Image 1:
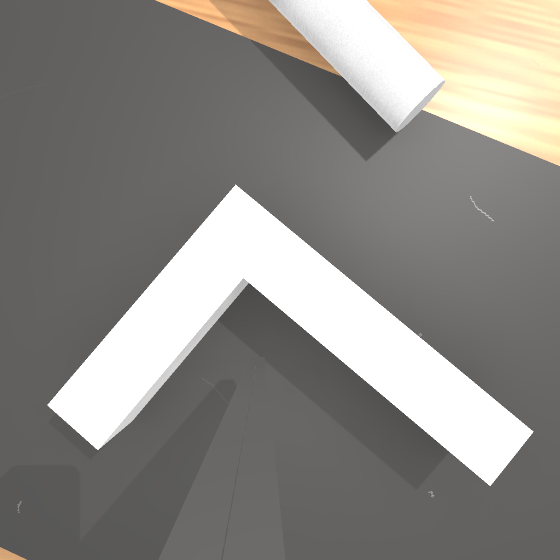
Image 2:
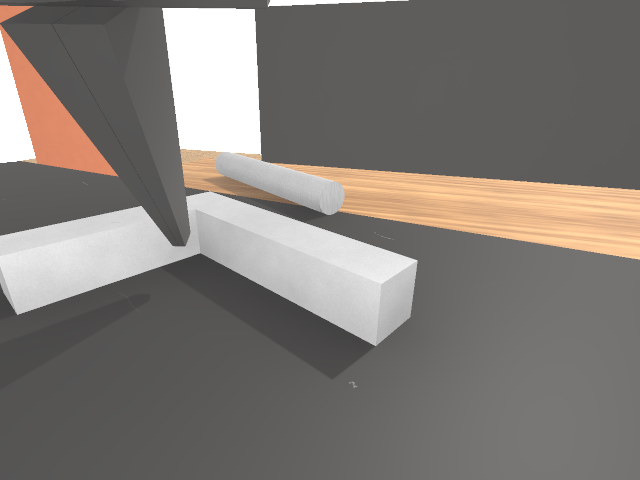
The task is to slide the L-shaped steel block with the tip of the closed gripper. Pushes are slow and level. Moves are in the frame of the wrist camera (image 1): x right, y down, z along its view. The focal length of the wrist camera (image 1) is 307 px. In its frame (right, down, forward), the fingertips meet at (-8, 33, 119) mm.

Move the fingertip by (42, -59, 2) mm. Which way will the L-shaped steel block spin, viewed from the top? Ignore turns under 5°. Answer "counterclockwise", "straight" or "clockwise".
straight

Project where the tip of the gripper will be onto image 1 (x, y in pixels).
(365, 213)

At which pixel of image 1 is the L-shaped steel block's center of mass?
(280, 330)

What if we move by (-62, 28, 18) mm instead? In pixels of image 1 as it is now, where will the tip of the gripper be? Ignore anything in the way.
(123, 416)

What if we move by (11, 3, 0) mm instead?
(287, 372)

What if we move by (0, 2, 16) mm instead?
(260, 359)

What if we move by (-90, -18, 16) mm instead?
(57, 312)

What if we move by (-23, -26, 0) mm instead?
(198, 297)
